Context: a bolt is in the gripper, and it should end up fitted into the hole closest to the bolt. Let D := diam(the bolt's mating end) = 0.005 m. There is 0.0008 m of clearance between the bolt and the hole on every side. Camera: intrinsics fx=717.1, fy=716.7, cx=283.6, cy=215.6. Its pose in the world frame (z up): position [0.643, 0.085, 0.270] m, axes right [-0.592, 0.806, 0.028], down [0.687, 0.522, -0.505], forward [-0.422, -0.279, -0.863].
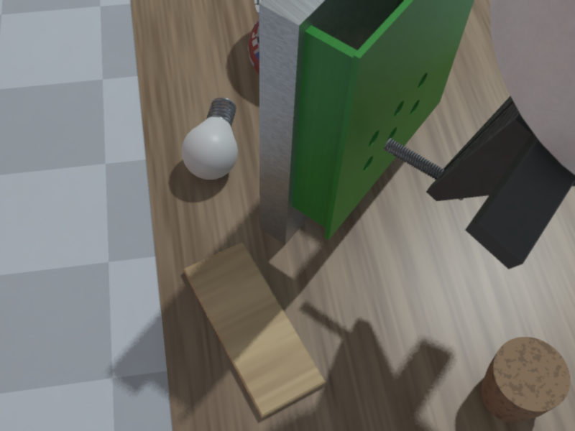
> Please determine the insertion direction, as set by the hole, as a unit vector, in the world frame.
[0.00, -1.00, 0.00]
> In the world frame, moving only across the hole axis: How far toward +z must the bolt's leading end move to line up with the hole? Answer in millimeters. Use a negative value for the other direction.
-0.5
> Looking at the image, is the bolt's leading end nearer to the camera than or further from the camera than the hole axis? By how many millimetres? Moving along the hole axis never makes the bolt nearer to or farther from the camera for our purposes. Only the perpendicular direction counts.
0.1 mm nearer
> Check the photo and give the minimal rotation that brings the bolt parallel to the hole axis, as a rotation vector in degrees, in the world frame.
[0, 0, 0]
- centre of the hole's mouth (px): x=373, y=138
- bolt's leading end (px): x=387, y=144
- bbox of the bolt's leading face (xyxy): [383, 138, 391, 150]
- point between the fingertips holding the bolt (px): x=440, y=184
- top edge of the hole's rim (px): x=378, y=130
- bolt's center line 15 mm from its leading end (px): x=424, y=165
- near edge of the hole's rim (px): x=372, y=137
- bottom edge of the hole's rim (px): x=369, y=146
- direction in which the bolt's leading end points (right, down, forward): [-0.81, -0.52, 0.28]
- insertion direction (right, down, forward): [-0.81, -0.52, 0.28]
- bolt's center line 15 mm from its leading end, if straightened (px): x=424, y=165
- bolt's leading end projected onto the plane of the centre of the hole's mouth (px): x=374, y=136
